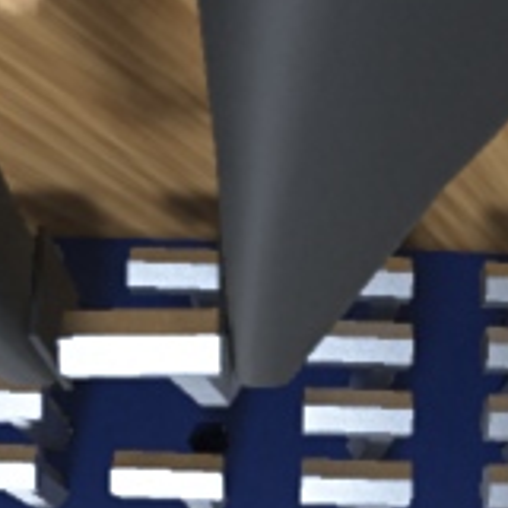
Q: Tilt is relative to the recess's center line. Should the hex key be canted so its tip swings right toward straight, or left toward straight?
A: Left
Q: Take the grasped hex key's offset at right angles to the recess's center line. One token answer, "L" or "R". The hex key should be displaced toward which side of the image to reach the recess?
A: L
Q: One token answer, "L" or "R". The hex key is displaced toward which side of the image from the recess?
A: R
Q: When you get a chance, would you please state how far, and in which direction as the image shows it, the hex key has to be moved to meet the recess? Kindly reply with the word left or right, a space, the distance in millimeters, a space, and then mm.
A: left 4 mm
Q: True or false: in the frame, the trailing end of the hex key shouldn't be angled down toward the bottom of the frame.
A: True
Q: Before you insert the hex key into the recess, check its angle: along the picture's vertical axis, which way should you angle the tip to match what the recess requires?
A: Down
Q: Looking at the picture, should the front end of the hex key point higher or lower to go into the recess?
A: lower
